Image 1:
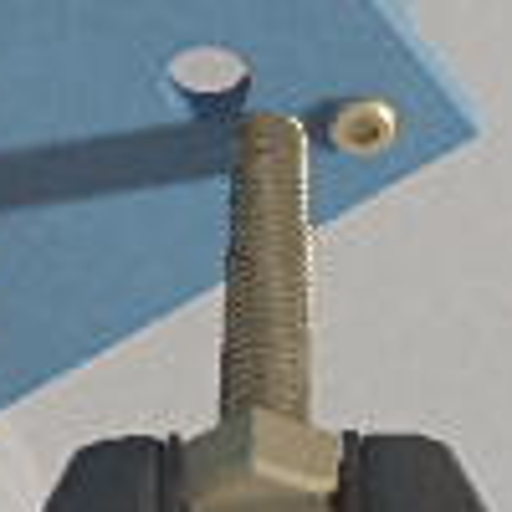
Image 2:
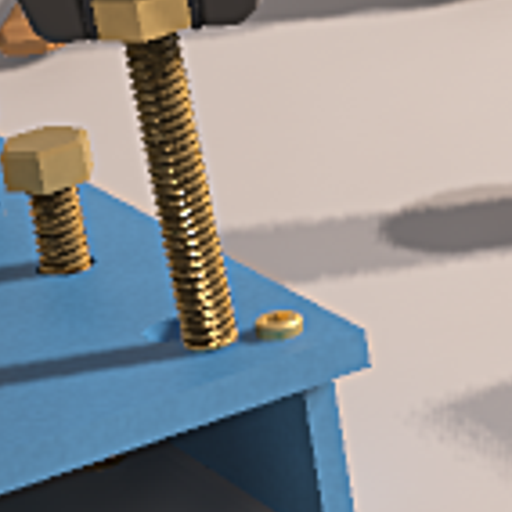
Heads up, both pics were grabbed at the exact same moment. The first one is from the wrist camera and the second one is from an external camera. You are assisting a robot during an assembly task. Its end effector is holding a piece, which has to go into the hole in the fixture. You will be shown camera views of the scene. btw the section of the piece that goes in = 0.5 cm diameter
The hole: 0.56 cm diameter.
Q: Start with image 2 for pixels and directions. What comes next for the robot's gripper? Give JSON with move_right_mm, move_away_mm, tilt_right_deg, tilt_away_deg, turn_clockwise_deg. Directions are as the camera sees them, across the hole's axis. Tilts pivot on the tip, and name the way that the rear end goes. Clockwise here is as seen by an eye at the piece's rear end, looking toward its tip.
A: {"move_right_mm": -3.0, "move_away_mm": 4.9, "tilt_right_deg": 2, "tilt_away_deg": 0, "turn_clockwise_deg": 0}
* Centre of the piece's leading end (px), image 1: [269, 140]
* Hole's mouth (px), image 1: [206, 85]
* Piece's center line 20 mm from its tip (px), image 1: [265, 351]
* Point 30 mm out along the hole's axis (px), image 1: [197, 421]
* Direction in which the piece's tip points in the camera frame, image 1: [0.02, -0.61, 0.80]
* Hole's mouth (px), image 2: [174, 329]
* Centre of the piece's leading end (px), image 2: [210, 341]
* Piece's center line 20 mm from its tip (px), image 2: [167, 124]
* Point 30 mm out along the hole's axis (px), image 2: [118, 3]
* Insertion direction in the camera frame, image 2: [0.15, 0.94, 0.32]
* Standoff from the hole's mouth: 0.2 mm
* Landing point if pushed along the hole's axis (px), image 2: [211, 343]
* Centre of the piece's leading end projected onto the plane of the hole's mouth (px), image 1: [269, 138]
